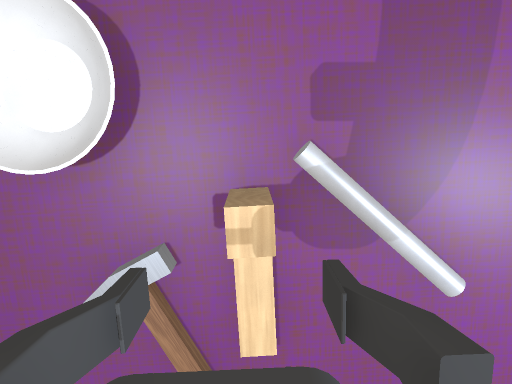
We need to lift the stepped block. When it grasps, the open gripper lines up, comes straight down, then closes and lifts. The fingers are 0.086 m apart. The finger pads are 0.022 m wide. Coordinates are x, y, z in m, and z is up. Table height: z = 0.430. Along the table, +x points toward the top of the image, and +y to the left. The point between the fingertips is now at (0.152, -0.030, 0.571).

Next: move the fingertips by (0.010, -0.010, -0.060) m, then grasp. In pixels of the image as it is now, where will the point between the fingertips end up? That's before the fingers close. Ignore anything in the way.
(254, 229)

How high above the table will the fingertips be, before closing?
0.081 m

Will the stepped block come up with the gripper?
No.

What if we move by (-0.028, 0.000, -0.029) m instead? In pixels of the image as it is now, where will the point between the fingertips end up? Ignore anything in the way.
(238, 305)

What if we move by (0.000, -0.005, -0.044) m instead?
(246, 252)

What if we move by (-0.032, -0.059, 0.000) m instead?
(350, 341)

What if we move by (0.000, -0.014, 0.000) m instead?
(263, 284)

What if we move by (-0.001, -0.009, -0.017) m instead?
(254, 271)

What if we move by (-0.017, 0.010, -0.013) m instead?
(218, 303)

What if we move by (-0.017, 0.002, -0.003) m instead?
(232, 313)

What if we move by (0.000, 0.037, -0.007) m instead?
(163, 278)
